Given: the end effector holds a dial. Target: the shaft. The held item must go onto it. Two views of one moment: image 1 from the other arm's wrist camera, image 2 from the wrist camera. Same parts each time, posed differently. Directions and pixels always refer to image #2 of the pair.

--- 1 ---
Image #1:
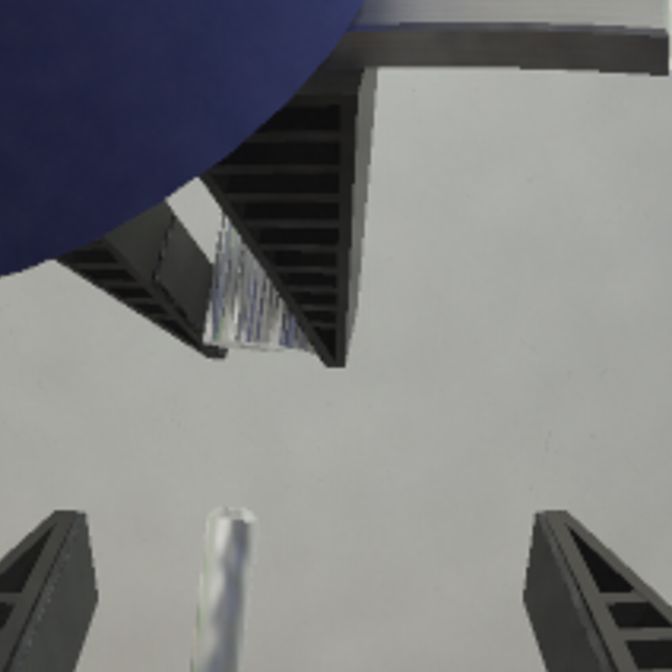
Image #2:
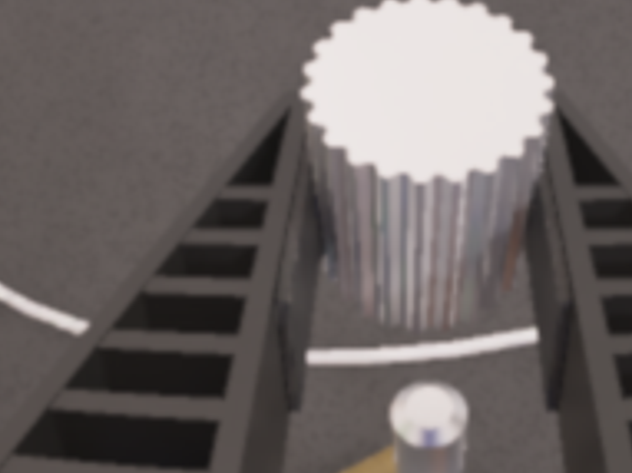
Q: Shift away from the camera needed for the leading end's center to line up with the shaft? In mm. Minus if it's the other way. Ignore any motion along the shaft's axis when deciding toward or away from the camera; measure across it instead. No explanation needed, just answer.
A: -3

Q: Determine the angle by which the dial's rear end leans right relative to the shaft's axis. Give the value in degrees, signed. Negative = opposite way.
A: 1

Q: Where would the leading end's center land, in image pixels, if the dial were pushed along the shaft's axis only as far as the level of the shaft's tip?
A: x=422, y=381

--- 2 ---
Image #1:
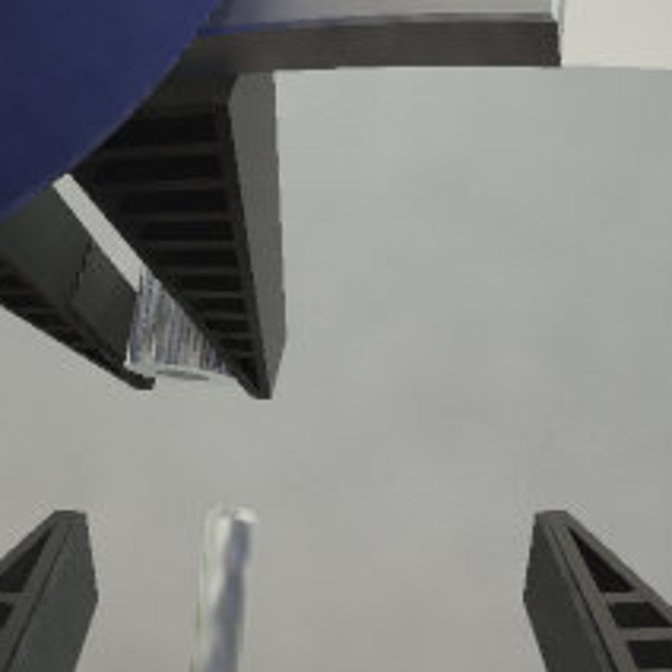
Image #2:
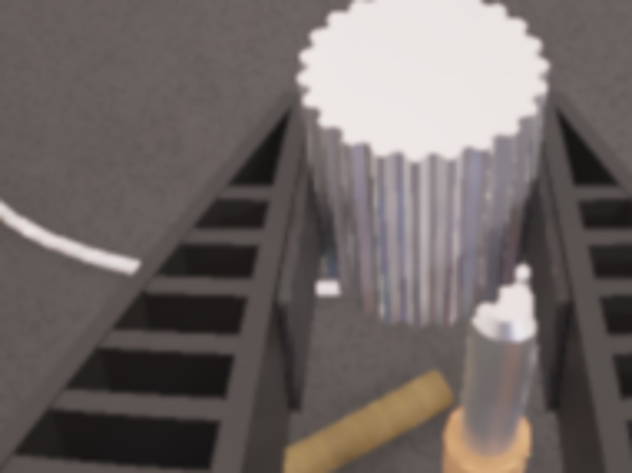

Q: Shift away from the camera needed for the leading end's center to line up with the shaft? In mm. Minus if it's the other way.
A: 6

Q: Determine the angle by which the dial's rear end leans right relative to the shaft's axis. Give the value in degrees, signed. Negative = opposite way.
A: -1

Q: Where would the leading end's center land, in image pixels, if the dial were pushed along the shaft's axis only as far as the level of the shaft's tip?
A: x=422, y=345

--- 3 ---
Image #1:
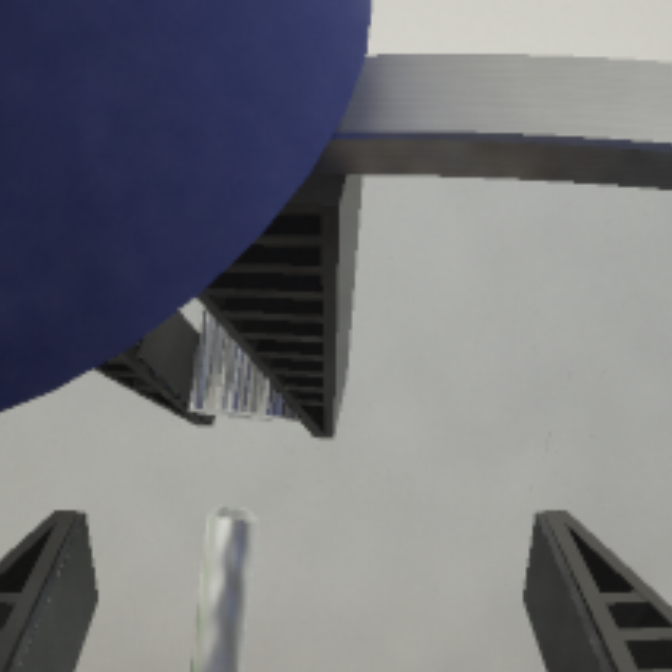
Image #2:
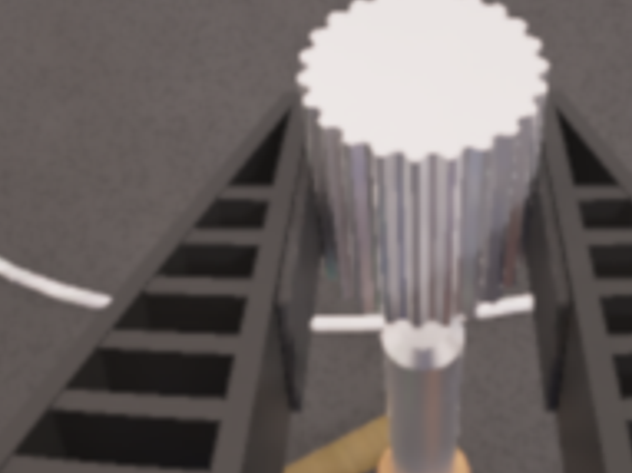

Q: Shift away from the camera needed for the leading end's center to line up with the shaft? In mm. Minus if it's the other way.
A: 0

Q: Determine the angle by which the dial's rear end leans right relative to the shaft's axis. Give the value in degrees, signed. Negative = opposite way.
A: 0

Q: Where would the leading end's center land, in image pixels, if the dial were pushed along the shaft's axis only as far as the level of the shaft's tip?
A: x=423, y=326

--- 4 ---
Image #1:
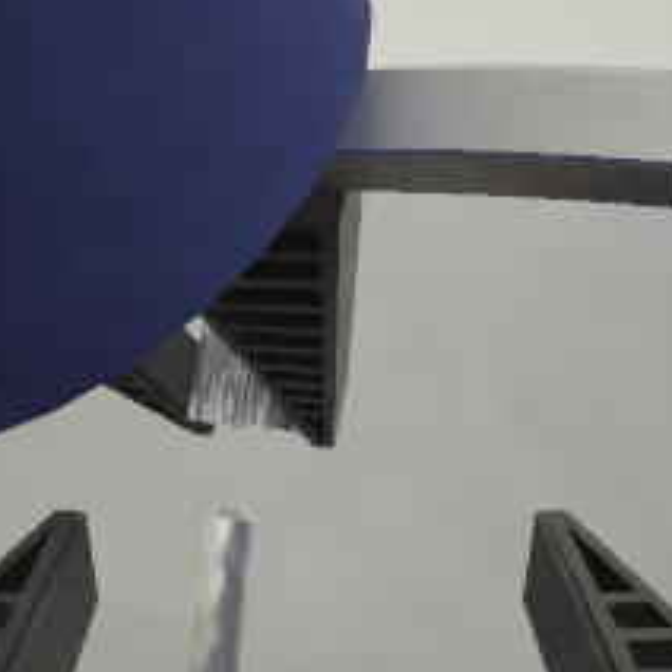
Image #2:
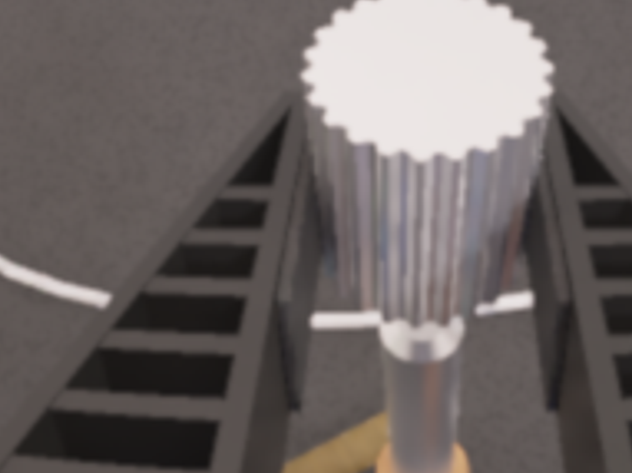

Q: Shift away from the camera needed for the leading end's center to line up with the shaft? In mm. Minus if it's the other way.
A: 0

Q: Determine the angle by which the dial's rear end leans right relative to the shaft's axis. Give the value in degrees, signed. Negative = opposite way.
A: 1

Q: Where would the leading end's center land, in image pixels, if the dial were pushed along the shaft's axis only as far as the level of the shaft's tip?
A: x=421, y=318

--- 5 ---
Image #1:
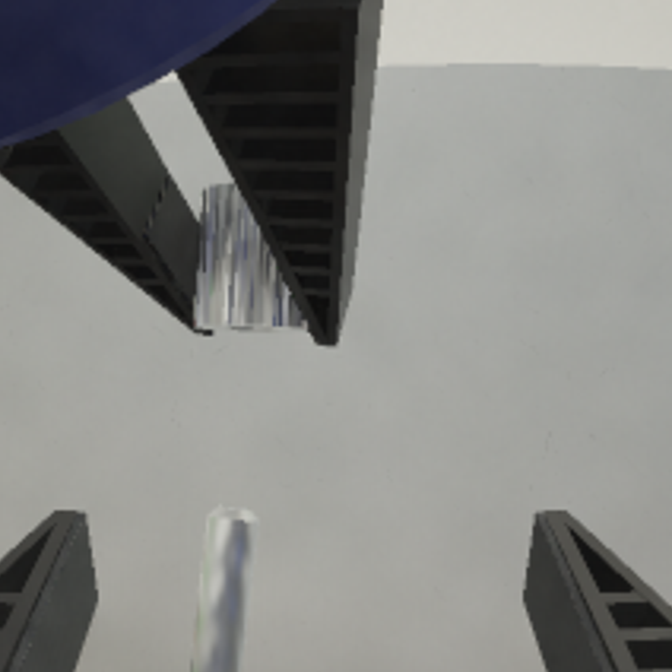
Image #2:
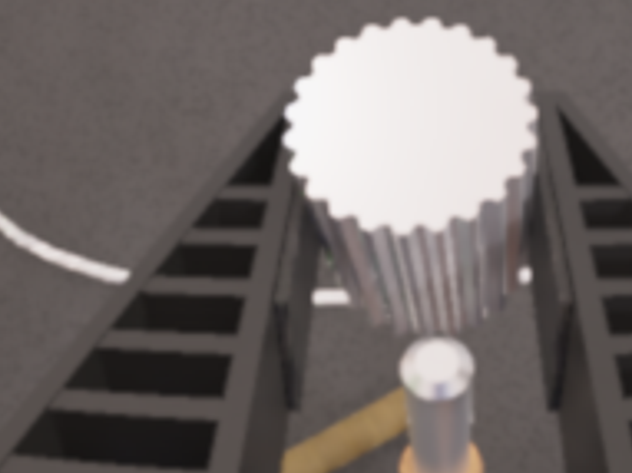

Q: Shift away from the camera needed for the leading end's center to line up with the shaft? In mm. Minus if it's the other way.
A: 2

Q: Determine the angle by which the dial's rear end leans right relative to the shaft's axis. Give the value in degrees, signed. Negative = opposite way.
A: -3

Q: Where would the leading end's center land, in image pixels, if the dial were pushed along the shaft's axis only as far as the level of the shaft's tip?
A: x=435, y=373

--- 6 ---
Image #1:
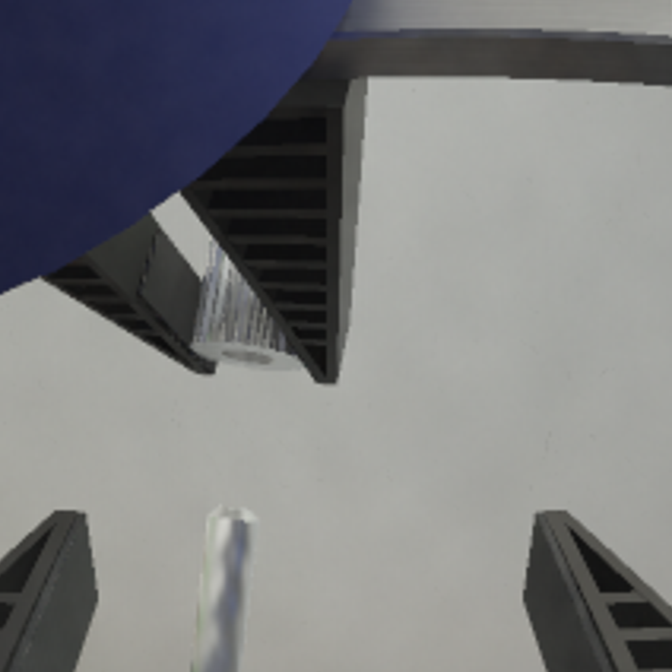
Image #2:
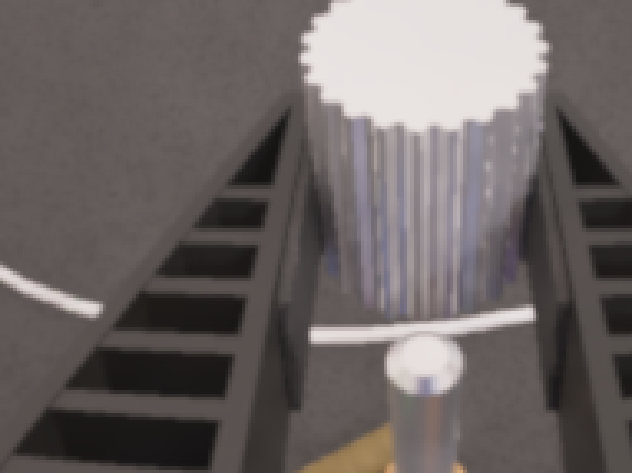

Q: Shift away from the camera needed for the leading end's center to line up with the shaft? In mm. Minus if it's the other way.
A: 2

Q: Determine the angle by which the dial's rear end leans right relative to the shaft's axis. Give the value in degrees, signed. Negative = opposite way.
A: 0

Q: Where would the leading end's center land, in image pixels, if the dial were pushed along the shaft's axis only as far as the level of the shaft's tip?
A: x=423, y=370
